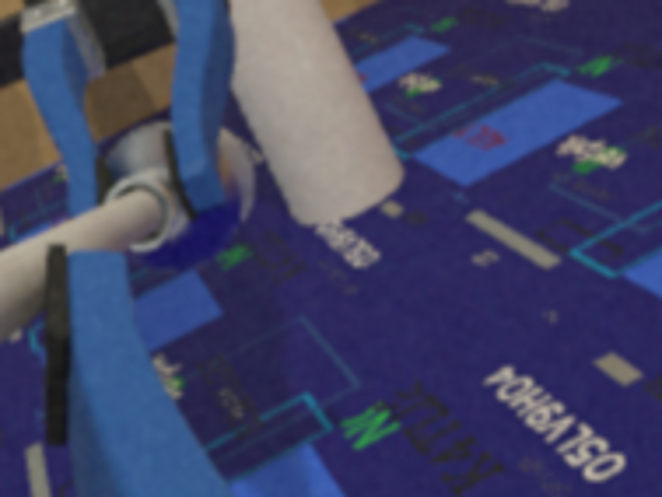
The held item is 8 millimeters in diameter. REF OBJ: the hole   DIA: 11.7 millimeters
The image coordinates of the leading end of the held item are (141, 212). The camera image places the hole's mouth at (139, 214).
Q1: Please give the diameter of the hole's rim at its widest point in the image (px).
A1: 62 px
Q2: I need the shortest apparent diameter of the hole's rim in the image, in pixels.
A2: 57 px
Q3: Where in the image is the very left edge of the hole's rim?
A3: (110, 213)
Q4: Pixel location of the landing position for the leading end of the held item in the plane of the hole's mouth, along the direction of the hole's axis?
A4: (147, 208)
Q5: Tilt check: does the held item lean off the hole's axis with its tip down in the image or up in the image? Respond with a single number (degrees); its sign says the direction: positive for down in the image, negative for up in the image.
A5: 0
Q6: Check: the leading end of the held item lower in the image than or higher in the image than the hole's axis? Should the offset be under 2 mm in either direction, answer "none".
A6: none
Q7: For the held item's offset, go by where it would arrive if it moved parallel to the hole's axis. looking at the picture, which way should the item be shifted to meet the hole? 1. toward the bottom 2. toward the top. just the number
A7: 1
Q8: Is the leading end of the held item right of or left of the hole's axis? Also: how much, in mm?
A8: right, 2 mm
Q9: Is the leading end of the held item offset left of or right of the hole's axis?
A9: right
